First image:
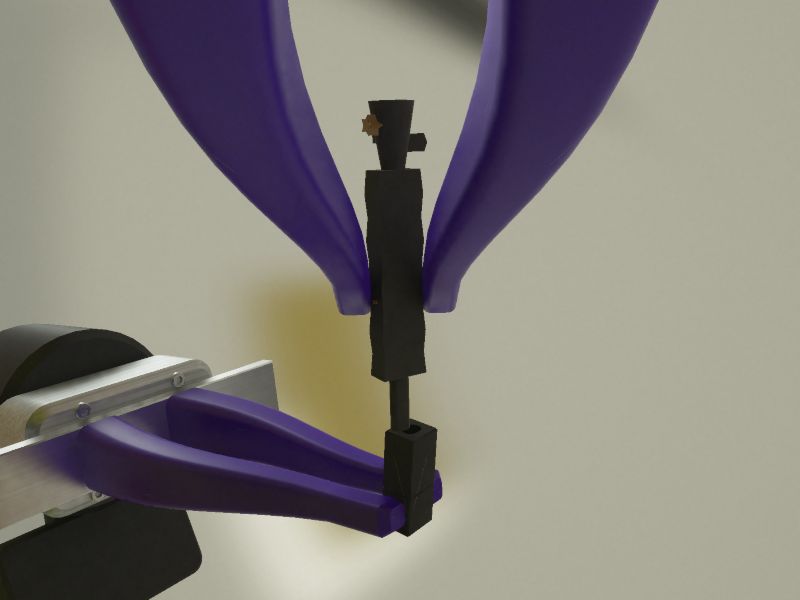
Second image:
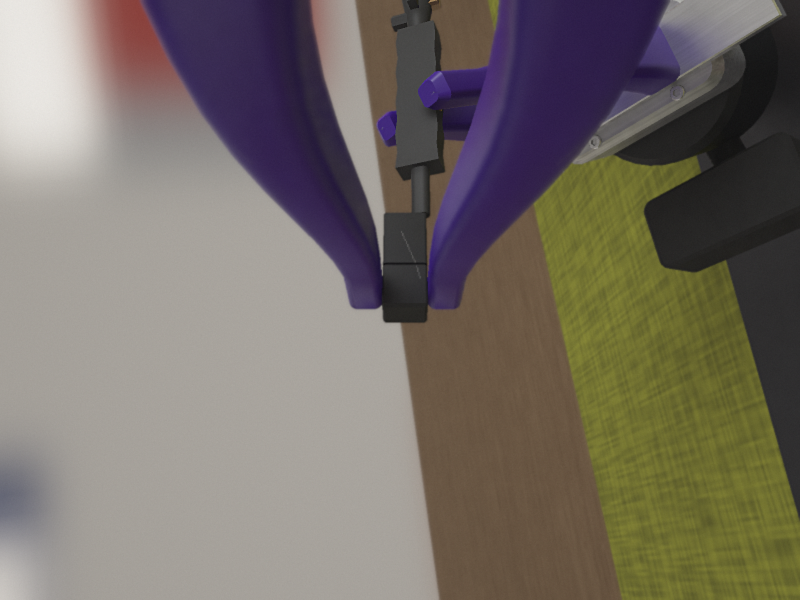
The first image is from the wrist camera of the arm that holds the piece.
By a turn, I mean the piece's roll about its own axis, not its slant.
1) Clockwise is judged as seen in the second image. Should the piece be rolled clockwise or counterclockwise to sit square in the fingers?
Counterclockwise
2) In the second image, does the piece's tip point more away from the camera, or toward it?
Toward
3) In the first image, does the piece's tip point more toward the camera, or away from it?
Away
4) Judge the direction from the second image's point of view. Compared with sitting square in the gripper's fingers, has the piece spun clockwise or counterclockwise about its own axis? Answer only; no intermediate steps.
Clockwise
